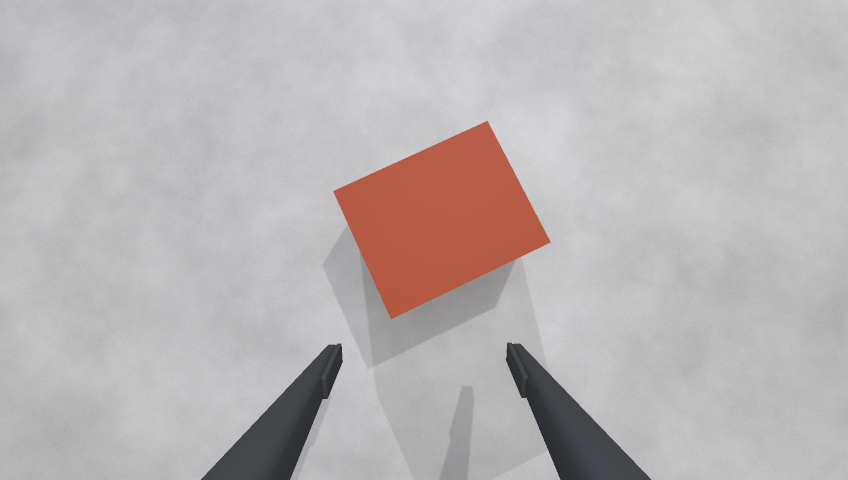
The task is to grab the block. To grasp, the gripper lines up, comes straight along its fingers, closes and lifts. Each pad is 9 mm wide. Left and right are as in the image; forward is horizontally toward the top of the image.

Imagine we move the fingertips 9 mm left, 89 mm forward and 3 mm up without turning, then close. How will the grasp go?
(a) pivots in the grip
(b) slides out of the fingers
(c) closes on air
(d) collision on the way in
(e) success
d

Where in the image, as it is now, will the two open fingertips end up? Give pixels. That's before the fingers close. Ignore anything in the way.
(326, 148) and (482, 147)

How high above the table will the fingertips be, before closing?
44 mm

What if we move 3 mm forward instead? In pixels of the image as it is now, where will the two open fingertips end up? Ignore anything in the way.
(343, 344) and (506, 343)

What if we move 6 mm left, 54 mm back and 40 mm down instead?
(346, 439) and (478, 439)

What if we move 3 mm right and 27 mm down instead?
(361, 339) and (498, 339)

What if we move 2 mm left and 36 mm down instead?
(355, 337) and (486, 336)
